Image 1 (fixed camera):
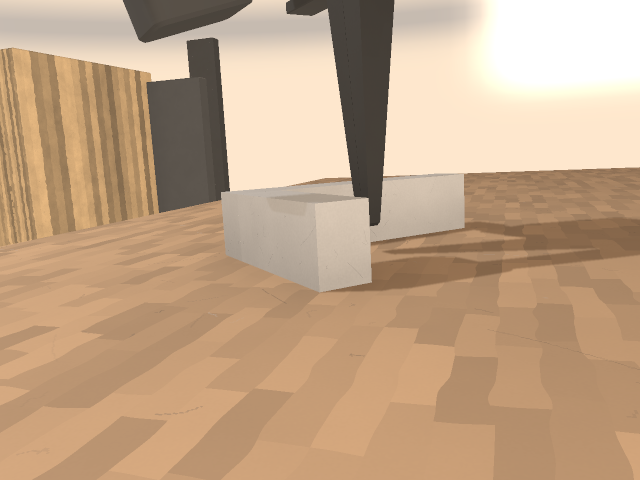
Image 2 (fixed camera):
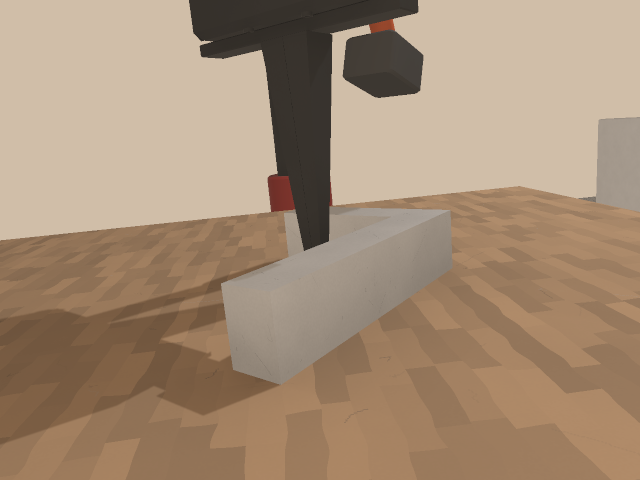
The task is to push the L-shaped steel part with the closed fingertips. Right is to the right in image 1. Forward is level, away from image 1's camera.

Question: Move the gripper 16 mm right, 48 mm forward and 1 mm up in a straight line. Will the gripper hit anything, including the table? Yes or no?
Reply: Yes
